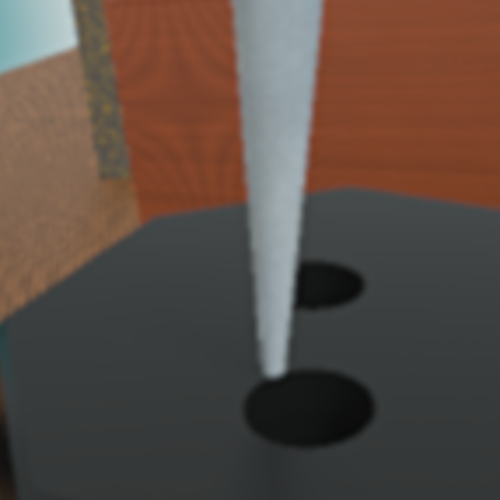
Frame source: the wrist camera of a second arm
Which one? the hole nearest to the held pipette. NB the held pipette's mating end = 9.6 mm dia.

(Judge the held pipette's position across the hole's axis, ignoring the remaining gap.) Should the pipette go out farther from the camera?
No
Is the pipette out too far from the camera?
Yes
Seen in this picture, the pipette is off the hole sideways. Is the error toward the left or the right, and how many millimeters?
Toward the left, 3.1 mm
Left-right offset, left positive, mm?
3.1 mm
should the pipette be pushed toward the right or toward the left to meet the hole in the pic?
toward the right
